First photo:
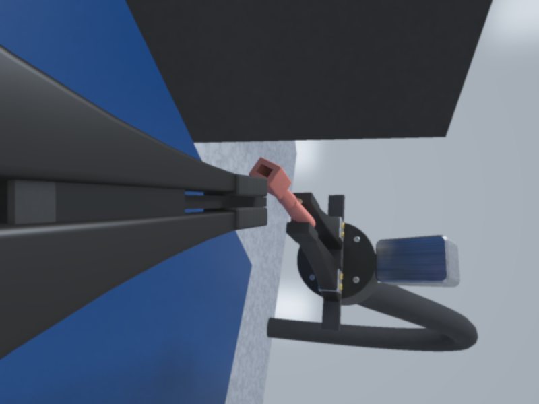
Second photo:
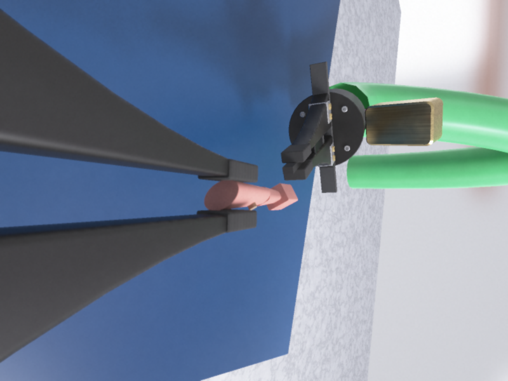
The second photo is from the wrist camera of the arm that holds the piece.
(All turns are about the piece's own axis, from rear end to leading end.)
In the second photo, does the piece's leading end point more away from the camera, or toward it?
away
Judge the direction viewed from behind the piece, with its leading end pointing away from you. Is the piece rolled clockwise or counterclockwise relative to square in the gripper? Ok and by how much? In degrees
29.3° counterclockwise
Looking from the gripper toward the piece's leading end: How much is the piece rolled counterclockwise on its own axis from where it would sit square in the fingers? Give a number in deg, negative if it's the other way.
+29.3
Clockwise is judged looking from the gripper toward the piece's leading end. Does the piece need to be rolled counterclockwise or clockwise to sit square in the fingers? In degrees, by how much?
29.3° clockwise
